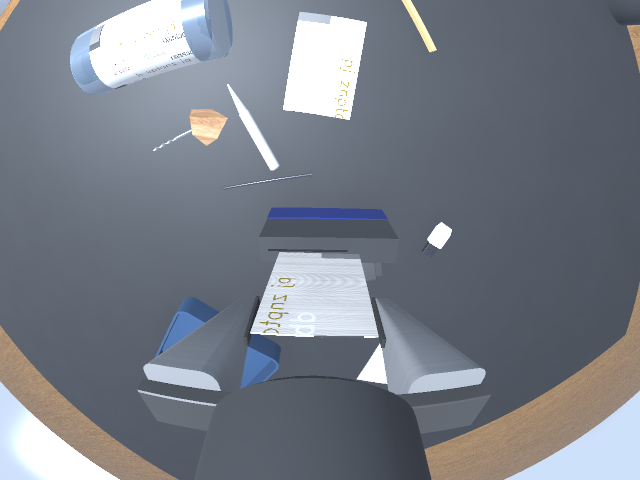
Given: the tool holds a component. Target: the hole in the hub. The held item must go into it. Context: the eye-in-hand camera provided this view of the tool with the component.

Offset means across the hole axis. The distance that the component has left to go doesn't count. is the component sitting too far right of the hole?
yes

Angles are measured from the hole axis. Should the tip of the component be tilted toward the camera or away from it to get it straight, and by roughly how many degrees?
Toward the camera, 3°

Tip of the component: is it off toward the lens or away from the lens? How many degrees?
Away from the lens, 3°

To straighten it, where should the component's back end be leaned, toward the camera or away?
It should be leaned away from the camera.

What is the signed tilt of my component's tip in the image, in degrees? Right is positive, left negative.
2°

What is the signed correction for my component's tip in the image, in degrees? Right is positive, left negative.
-2°
